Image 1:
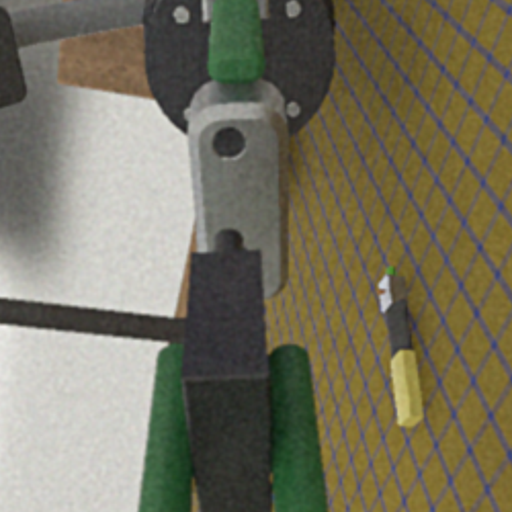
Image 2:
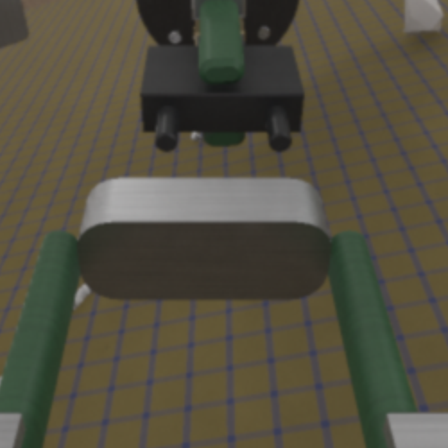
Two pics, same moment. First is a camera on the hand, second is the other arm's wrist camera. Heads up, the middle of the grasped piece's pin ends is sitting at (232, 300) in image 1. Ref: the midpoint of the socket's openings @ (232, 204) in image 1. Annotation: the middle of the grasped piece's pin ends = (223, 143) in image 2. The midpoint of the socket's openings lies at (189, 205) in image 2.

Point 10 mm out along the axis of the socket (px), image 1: (232, 227)
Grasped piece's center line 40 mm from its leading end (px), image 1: (232, 445)
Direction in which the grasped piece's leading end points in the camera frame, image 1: [0.00, -0.62, 0.78]
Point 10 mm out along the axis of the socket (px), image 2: (189, 180)
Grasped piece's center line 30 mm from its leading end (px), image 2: (220, 89)
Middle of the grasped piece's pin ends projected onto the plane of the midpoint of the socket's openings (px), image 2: (226, 203)
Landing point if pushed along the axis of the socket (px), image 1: (232, 236)

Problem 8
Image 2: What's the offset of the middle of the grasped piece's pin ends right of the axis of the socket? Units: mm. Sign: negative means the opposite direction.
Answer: +8.4

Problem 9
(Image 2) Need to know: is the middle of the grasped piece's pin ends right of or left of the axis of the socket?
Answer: Right

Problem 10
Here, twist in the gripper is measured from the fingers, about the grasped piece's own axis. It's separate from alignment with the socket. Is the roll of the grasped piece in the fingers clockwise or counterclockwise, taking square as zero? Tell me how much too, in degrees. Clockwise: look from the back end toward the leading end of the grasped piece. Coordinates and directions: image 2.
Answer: Counterclockwise, 3°
